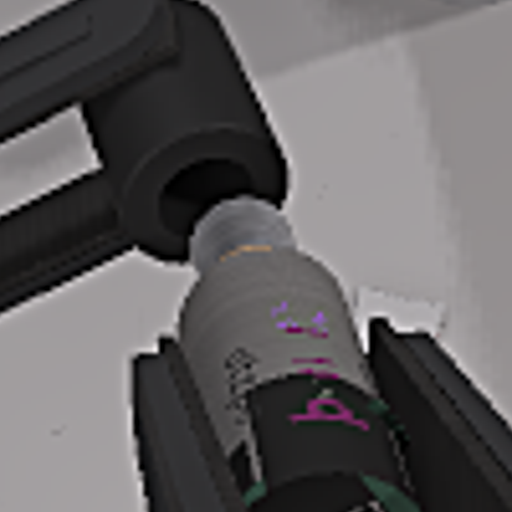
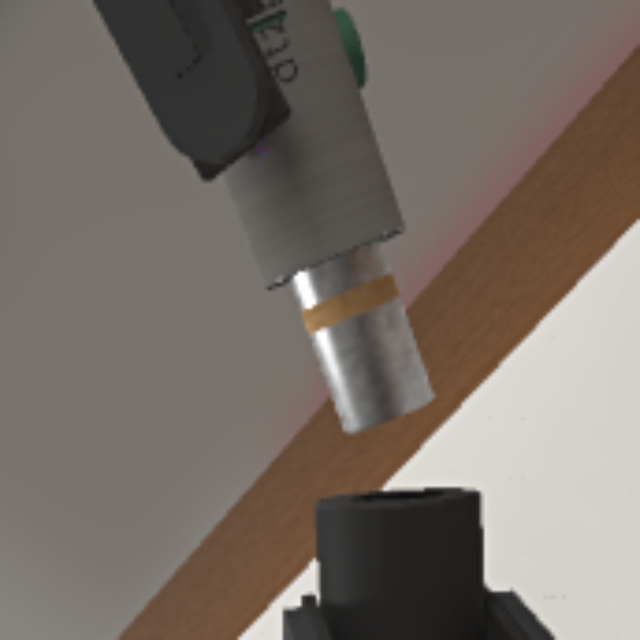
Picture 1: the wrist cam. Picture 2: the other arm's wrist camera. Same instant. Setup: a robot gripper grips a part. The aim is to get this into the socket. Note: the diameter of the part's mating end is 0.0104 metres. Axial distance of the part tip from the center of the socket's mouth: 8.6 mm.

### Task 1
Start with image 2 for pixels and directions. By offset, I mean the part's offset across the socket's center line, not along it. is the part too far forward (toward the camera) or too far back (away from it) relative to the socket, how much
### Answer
too far back, 1.6 mm

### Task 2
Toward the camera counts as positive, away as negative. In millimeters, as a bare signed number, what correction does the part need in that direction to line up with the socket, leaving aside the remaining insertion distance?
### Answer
1.6

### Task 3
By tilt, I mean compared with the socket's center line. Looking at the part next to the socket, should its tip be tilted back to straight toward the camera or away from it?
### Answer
Its tip should be tilted back toward the camera.

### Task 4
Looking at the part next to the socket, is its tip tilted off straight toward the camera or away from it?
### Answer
Its tip is tilted off away from the camera.

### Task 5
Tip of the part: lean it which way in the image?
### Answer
Left

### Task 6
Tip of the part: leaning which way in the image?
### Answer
Right

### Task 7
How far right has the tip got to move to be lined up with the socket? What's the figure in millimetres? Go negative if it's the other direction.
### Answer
0.5
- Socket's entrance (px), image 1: [206, 199]
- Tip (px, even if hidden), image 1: [241, 242]
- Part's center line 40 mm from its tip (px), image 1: [298, 460]
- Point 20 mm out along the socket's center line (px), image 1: [260, 328]
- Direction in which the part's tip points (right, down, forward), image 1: [-0.07, -0.61, 0.79]
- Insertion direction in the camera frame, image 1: [-0.25, -0.77, 0.59]
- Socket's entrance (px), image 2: [397, 496]
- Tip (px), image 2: [389, 416]
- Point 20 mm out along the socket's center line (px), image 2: [389, 305]
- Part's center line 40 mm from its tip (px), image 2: [254, 33]
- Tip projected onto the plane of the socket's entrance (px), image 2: [393, 495]
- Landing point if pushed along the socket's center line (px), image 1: [219, 189]
